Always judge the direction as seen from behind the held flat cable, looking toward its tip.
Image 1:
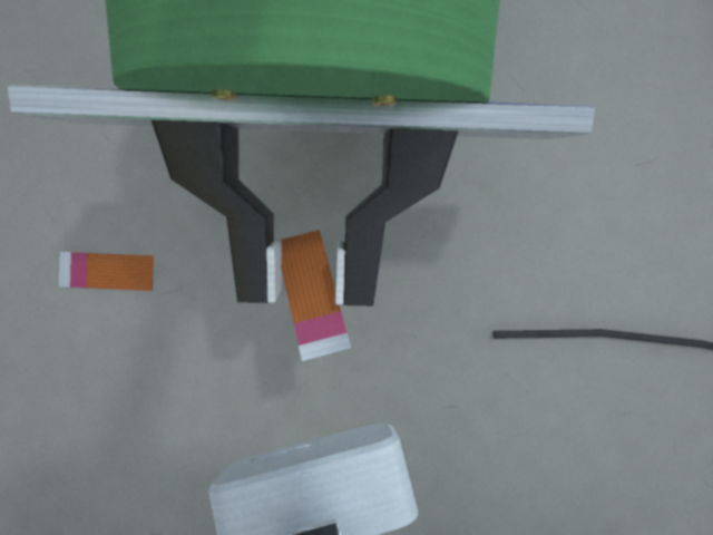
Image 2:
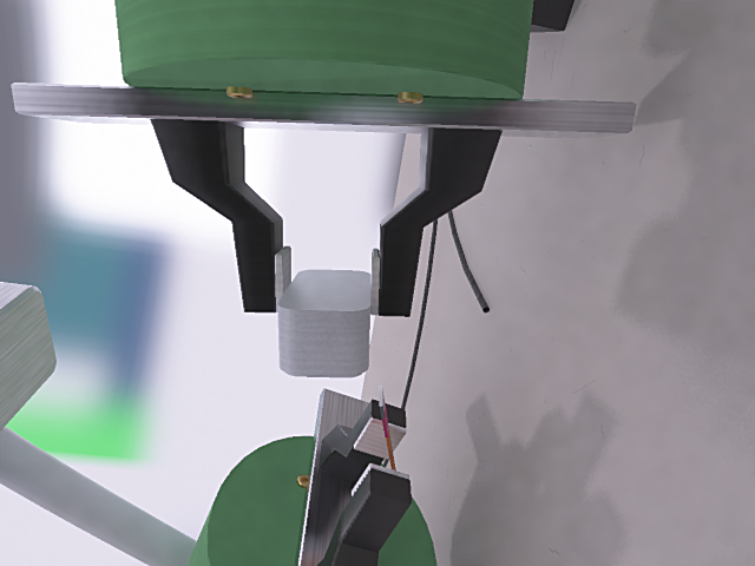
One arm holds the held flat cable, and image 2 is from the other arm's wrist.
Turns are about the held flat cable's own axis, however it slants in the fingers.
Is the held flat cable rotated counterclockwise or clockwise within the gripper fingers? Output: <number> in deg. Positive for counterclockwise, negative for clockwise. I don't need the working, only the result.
-3.4
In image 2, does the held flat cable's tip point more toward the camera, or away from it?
Toward
